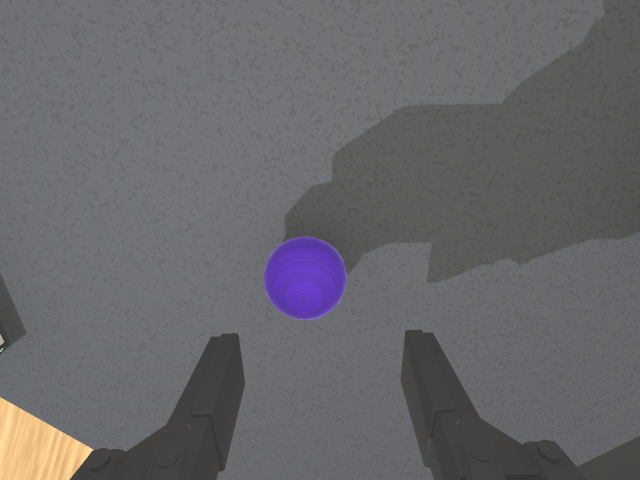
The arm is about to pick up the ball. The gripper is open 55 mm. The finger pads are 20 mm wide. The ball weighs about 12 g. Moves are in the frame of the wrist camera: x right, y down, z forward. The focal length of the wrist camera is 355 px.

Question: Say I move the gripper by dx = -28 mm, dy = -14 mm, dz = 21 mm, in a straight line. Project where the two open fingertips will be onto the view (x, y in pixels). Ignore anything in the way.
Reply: [184, 306] and [320, 303]

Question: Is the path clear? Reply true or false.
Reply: false

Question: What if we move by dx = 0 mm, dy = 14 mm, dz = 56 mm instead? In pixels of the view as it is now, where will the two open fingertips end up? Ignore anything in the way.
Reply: [266, 349] and [376, 347]

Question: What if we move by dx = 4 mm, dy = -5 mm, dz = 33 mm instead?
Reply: [267, 322] and [393, 319]

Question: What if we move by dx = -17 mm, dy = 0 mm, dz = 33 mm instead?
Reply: [219, 333] and [345, 331]

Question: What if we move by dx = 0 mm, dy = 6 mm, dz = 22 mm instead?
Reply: [253, 355] and [390, 353]
